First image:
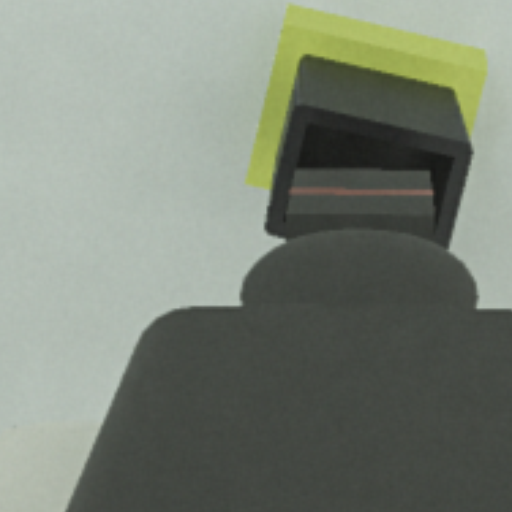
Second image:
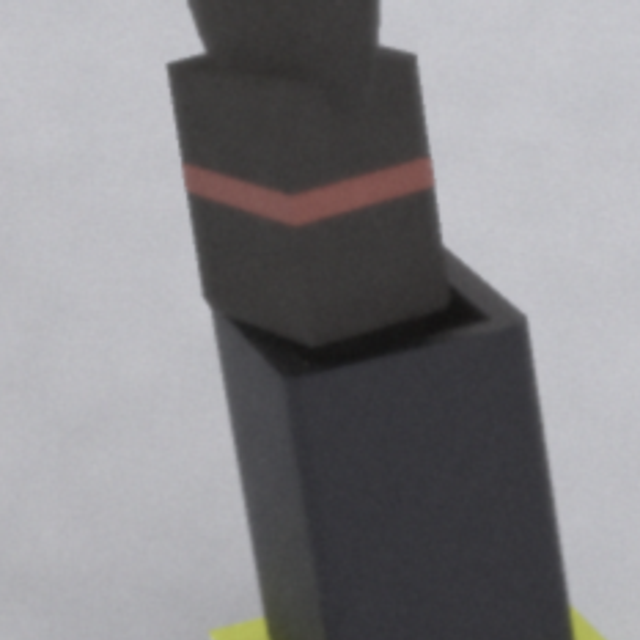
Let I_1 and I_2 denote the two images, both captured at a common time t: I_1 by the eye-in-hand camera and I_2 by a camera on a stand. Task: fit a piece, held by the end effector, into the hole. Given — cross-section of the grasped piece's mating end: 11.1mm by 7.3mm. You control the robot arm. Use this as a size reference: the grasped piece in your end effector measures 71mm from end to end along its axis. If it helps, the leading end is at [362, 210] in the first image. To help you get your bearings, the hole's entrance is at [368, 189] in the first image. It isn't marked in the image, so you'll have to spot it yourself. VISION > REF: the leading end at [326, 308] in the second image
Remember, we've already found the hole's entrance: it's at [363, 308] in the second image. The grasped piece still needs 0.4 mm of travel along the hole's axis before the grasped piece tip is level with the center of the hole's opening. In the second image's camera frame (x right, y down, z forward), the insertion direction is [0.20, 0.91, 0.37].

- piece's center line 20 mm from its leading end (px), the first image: [358, 303]
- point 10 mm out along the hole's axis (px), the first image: [370, 233]
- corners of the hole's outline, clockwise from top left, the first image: [307, 122], [454, 157], [429, 255], [282, 221]
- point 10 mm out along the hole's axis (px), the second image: [330, 103]
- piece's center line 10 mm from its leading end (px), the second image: [295, 101]
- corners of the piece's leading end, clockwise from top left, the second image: [210, 308], [337, 271], [445, 308], [314, 346]
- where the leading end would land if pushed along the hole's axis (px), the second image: [327, 316]
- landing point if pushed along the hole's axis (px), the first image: [362, 208]

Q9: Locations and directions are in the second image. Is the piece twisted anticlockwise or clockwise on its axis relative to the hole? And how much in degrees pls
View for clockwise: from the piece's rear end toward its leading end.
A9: anticlockwise, 13.5°

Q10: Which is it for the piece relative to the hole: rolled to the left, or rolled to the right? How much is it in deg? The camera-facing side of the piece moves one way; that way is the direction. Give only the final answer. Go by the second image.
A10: right, 13.5°

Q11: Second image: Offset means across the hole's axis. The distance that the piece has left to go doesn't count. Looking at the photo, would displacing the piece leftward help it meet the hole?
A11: No

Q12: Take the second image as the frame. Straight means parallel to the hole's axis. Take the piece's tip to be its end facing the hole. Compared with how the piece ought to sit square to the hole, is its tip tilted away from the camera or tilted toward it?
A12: Toward it

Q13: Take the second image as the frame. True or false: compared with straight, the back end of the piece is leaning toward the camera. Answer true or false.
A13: false
